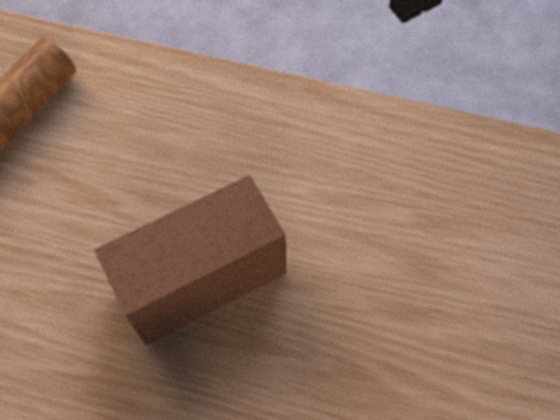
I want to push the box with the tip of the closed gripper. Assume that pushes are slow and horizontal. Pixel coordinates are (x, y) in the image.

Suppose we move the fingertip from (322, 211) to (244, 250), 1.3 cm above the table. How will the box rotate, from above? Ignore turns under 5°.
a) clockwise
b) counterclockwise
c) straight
c

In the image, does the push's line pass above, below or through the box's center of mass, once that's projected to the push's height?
Through it

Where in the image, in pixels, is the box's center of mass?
(196, 262)

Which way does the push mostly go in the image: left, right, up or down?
left
